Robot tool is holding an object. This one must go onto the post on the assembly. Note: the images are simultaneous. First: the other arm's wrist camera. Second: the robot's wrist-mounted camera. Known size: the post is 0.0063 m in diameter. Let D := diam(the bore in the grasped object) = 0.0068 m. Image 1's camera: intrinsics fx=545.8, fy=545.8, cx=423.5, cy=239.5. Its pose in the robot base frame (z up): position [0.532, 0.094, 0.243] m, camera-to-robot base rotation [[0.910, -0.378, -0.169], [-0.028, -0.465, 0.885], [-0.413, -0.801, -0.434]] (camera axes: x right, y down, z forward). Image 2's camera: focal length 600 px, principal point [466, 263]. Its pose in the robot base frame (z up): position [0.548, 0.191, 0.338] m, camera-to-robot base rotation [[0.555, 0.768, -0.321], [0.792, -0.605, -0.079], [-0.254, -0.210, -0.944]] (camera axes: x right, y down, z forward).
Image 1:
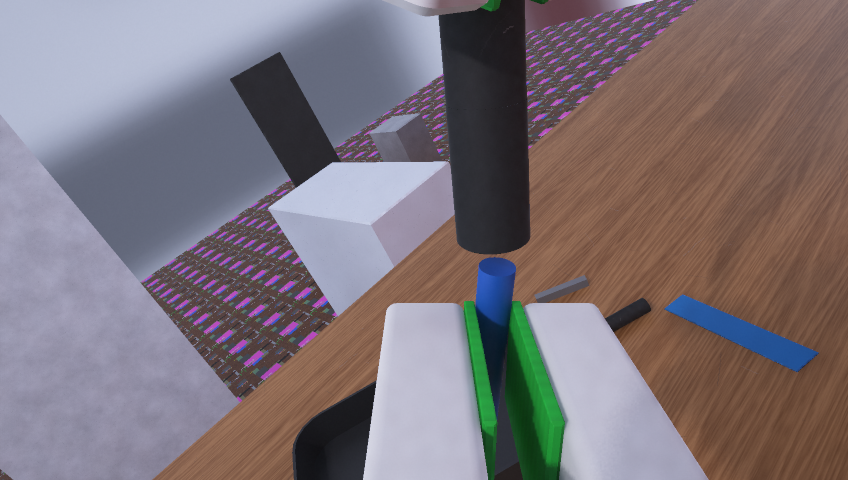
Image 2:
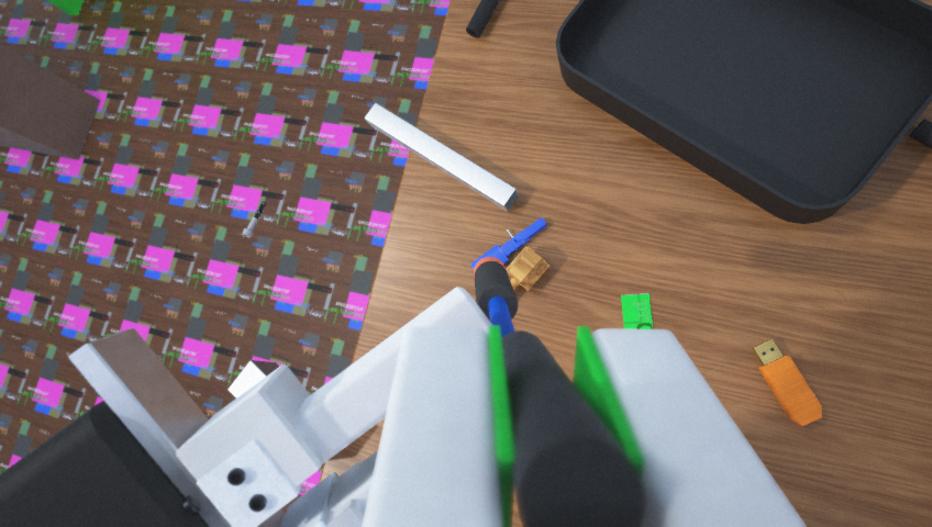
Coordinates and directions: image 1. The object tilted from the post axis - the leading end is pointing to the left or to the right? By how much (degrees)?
Right, 8°

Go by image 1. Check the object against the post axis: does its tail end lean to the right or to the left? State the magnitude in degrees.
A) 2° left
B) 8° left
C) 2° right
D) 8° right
B

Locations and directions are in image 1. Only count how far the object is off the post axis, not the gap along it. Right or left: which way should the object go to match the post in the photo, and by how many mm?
Right, 1.2 mm

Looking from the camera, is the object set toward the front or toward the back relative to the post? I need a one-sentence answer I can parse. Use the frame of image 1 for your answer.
It is set toward the back.

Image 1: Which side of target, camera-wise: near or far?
Far.

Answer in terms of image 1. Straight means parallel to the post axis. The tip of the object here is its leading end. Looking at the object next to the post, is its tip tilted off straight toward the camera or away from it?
Its tip is tilted off toward the camera.

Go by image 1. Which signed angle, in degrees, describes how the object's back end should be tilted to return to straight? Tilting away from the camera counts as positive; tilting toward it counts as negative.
-3°
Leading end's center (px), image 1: [493, 238]
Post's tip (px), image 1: [497, 266]
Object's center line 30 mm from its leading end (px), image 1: [483, 54]
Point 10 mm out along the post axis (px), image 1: [503, 213]
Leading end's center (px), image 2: [520, 357]
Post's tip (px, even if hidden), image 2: [510, 361]
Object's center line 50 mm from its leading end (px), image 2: [544, 413]
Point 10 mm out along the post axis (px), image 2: [513, 375]
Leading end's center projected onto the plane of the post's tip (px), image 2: [518, 352]
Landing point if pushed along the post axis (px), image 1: [491, 257]
